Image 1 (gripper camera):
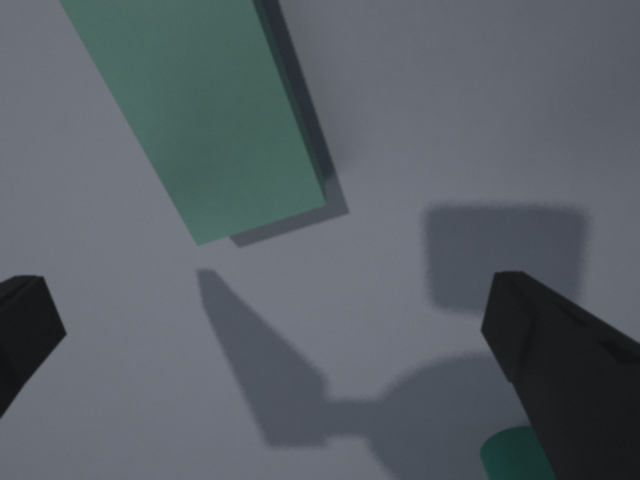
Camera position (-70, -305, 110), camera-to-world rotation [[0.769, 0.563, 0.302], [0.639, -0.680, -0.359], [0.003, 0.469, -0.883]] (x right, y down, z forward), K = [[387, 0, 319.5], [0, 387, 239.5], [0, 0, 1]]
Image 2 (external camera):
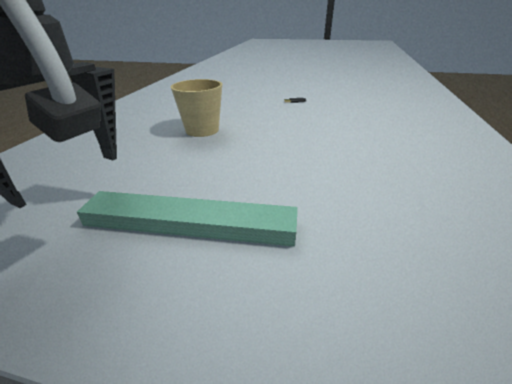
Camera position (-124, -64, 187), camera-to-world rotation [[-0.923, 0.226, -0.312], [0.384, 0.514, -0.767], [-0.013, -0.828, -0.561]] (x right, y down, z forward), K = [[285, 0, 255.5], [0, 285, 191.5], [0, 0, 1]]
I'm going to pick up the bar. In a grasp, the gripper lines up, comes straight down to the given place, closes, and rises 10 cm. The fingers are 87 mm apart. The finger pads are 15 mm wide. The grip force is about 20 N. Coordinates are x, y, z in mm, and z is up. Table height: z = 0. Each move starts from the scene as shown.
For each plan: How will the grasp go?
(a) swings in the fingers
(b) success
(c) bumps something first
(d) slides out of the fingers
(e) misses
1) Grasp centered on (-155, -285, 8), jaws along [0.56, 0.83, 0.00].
b
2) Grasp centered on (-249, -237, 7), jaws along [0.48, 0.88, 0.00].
e
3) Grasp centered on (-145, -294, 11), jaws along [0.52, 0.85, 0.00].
b
